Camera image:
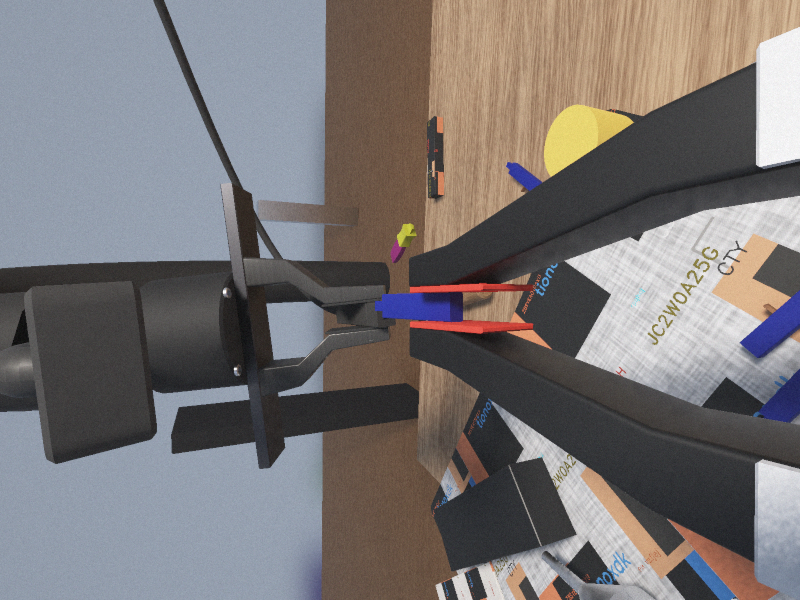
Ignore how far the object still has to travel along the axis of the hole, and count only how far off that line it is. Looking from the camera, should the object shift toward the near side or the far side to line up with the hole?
Far side
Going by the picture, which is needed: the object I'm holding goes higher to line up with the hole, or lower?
lower
